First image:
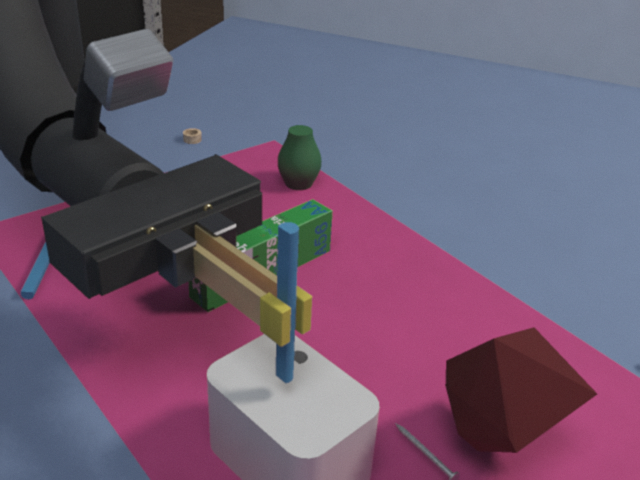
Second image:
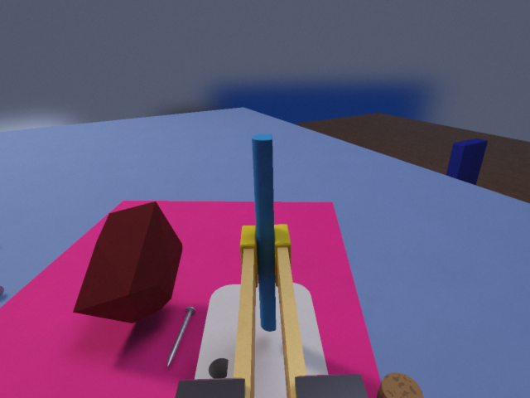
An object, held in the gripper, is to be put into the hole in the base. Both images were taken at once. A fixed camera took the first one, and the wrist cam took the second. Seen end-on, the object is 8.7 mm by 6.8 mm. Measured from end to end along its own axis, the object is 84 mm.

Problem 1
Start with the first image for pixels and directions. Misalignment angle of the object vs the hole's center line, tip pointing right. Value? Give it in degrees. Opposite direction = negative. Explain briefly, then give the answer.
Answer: Tip at (284, 377)
50 mm back along its center line: (286, 293)
If it were straight, that would be at (286, 293)
The difference has a component of 0.0 px right
At about 2.29 px/mm, that's 0.0 / 2.29 = 0.0 mm
Its upper end leans asin(0.0 / 50) = 0° that way
Answer: 0
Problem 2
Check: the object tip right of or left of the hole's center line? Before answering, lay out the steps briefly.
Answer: Tip at (284, 377), hole at (298, 357)
Gap along the axis ≈ 9.7 mm
Pushed straight in, it lands at (283, 392)
Its miss has a component of 13.1 px left
Scale that way ≈ 2.03 px/mm
Offset = 13.1 / 2.03 = 6.5 mm
Answer: Left
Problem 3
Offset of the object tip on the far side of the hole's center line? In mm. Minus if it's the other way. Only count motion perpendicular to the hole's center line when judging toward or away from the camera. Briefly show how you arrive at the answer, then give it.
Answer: The first image: tip at (284, 377), hole at (298, 357)
The second image: tip at (270, 324), hole at (220, 368)
Let g be the gap along the axis, d the offset away from the first image's camera, and s the offset to the right in the first image
s ≈ -6.5 mm
In the first image it looks -9.6 mm out along the axis: 0.74 g + 0.68 d + 0.01 s = -9.6
In the second image it looks 12.7 mm out along the axis: 0.62 g - 0.44 d + 0.65 s = 12.7
Solving: g = 9.8 mm, d = -24.7 mm
Answer: -24.7
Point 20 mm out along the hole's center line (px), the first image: (299, 326)
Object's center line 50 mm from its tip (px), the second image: (267, 226)
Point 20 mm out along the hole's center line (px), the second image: (215, 333)
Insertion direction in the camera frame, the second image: [0.03, 0.91, 0.42]
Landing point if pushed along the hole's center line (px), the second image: (270, 339)
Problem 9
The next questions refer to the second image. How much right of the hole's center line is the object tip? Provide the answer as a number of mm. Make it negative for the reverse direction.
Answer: 22.9
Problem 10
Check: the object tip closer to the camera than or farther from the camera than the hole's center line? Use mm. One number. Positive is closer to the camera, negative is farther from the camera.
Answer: -11.4
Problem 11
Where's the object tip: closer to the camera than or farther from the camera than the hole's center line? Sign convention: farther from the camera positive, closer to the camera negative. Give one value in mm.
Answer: 11.4
